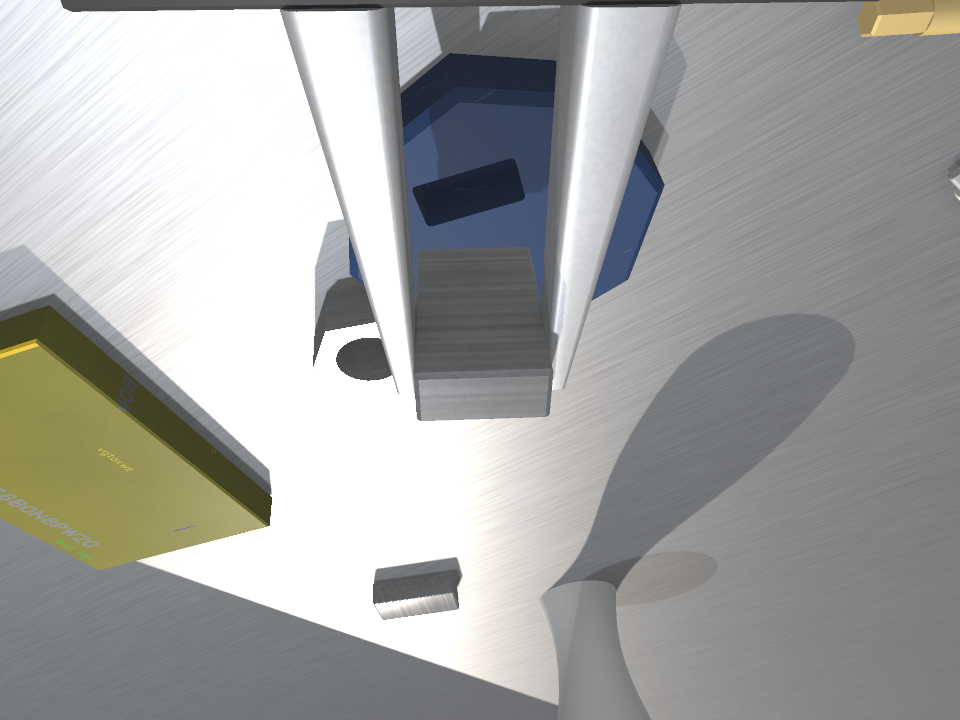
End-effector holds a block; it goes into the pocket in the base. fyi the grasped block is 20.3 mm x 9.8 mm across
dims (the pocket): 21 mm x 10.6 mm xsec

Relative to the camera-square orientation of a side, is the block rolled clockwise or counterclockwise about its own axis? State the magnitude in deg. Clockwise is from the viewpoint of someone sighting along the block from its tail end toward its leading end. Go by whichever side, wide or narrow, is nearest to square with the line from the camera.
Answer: clockwise, 3 deg

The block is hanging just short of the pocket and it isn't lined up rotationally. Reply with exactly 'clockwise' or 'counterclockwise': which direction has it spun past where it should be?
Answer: clockwise

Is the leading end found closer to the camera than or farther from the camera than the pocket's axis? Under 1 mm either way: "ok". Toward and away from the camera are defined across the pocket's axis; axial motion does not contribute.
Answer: farther

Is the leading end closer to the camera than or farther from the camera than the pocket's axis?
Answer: farther

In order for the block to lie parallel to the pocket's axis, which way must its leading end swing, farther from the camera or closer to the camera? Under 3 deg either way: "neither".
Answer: closer

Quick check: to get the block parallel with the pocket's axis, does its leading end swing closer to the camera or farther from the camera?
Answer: closer

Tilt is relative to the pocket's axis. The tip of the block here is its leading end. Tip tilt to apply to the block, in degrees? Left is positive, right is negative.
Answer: +2°

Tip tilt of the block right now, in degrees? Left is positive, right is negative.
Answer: -2°

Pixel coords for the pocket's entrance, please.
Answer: (469, 193)

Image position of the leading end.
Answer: (473, 268)

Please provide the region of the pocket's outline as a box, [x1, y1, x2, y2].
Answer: [410, 157, 526, 227]

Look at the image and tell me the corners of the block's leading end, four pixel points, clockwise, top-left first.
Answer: (421, 250), (525, 248), (523, 286), (424, 288)

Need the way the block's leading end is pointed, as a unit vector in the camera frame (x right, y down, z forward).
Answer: [-0.05, -0.64, 0.76]

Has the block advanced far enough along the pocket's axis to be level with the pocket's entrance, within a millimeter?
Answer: no

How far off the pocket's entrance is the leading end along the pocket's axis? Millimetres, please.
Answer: 19 mm

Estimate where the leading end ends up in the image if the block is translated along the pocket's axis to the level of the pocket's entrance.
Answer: (464, 203)
